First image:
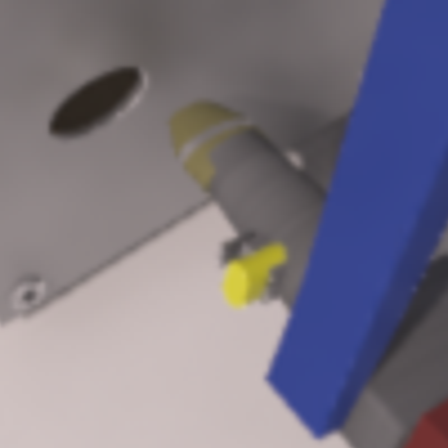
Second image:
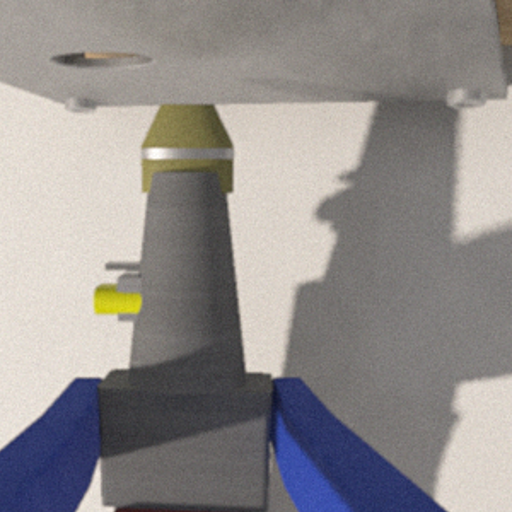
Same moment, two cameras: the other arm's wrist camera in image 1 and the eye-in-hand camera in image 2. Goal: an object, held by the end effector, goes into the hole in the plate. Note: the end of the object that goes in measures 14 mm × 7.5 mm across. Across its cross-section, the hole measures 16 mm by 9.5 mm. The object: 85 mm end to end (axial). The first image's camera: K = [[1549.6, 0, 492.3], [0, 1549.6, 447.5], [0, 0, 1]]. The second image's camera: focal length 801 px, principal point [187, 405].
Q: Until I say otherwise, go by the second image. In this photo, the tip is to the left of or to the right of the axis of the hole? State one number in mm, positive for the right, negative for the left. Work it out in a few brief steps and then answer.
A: Tip at [187, 104], hole at [101, 61]
Gap along the axis ≈ 5.2 mm
Pushed straight in, it lands at [189, 67]
Its miss has a component of 87.6 px to the right
Scale that way ≈ 6.91 px/mm
Offset = 87.6 / 6.91 = 12.7 mm
Final answer: 12.7
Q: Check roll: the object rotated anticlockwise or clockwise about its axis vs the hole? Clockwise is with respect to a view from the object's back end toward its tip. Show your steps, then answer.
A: Across its tip, its midline runs from [160, 105] to [213, 104]
Matched to the hole, that would run from [163, 105] to [212, 104]
So it's rolled about 17° clockwise
Final answer: Clockwise
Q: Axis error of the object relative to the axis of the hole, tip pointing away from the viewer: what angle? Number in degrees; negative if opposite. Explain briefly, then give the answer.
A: Tip at [187, 104]
50 mm back along its center line: [187, 427]
If it were straight, that would be at [169, 435]
The difference has a component of 6.8 px away from the viewer
At about 1.42 px/mm, that's 6.8 / 1.42 = 4.8 mm
Its back end leans asin(4.8 / 50) = 6° that way, so its tip points toward the viewer
Final answer: -6
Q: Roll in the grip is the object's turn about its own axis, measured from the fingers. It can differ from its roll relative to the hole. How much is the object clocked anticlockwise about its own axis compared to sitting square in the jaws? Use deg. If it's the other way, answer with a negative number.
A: 6
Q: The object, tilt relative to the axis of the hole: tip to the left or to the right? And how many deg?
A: Left, 4 deg
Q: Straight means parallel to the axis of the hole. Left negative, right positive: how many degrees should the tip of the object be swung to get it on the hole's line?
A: 4°
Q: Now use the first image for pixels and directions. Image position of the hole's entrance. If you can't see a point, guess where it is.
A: [98, 103]
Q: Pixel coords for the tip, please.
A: [190, 112]
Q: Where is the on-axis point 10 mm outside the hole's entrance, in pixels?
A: [138, 146]
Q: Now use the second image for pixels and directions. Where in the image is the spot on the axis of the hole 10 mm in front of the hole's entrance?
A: [99, 133]
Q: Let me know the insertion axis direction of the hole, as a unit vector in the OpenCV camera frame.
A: [0.06, -0.98, -0.19]
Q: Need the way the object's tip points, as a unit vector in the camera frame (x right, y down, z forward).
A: [0.00, -0.96, -0.29]
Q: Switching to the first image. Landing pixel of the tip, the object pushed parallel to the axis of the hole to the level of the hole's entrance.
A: [170, 91]
